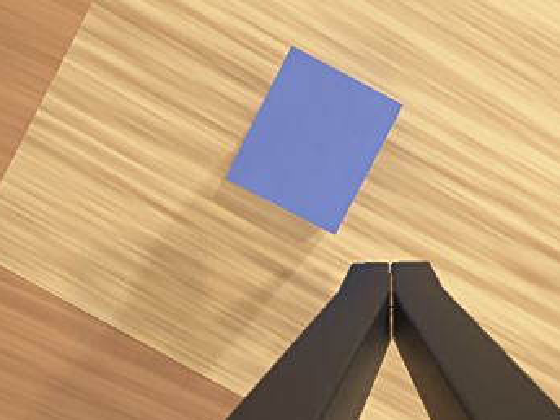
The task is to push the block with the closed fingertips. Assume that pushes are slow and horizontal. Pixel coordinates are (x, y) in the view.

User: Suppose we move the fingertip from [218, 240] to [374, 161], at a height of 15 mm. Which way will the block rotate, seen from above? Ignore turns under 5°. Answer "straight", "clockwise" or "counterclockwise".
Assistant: counterclockwise
